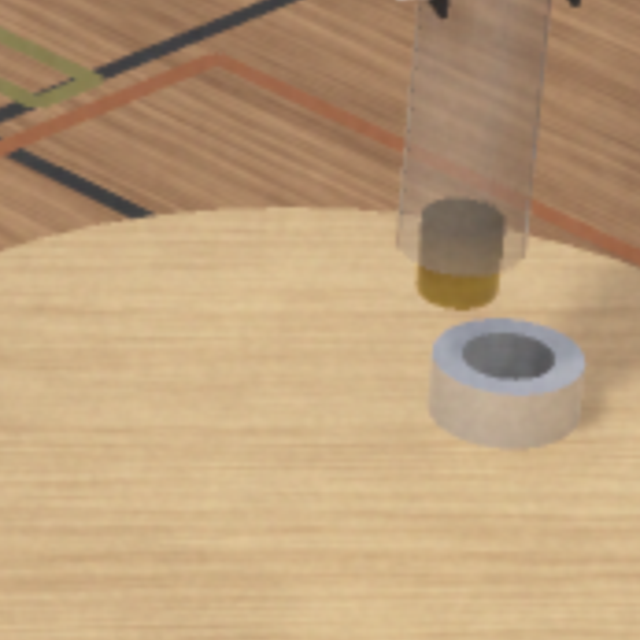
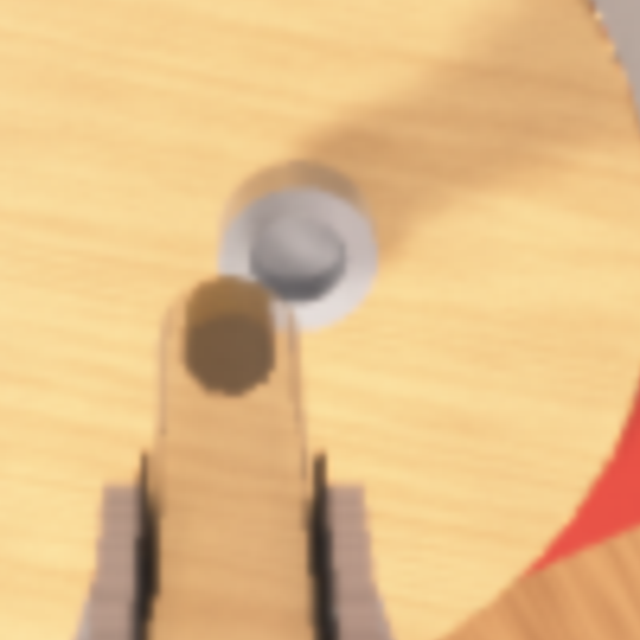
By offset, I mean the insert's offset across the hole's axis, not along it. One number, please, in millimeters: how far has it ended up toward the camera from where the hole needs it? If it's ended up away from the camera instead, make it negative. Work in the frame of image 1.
+3.6 mm

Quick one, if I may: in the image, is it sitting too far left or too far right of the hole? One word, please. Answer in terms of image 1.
left

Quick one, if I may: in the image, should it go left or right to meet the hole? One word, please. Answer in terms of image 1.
right

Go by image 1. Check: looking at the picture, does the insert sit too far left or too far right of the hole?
Too far left
